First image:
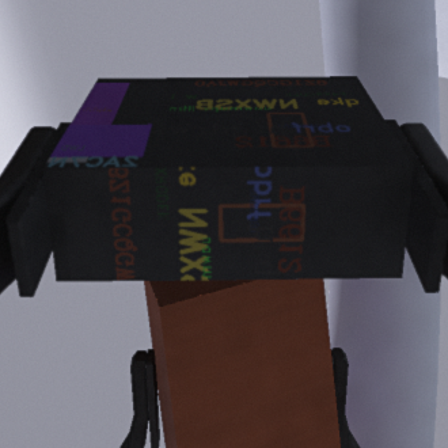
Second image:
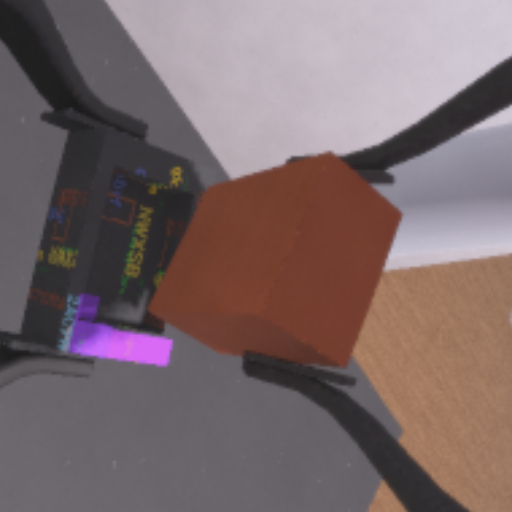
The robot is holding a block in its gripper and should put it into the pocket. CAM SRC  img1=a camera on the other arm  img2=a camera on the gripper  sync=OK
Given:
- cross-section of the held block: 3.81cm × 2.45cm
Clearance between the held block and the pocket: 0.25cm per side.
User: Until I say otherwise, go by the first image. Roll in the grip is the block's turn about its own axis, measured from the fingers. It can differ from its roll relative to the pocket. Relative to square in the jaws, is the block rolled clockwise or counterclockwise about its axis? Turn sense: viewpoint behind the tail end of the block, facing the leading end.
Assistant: Clockwise

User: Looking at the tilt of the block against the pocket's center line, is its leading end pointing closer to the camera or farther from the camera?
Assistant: Farther

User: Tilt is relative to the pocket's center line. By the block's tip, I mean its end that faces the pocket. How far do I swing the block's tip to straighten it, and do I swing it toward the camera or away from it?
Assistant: 12°, toward the camera

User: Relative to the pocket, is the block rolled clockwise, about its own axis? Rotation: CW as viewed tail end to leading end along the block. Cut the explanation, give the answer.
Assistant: Yes

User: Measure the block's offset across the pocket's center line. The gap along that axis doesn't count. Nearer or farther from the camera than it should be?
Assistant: farther

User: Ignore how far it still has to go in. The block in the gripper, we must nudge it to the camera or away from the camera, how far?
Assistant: To the camera, 10.8 mm.
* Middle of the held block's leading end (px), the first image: (227, 259)
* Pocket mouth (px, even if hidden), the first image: (227, 213)
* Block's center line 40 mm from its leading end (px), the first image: (245, 415)
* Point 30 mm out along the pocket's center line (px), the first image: (228, 328)
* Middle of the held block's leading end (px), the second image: (213, 269)
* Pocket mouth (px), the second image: (139, 253)
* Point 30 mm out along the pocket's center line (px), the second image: (208, 264)
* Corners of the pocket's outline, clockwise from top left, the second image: (114, 165), (194, 194), (162, 335), (78, 320)
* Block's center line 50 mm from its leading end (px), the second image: (338, 259)
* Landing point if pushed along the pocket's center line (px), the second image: (168, 262)
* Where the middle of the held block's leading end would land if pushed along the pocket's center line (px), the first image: (226, 186)

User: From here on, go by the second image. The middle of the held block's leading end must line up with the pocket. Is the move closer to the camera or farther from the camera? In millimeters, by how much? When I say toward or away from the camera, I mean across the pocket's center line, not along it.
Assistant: Closer, 10.8 mm
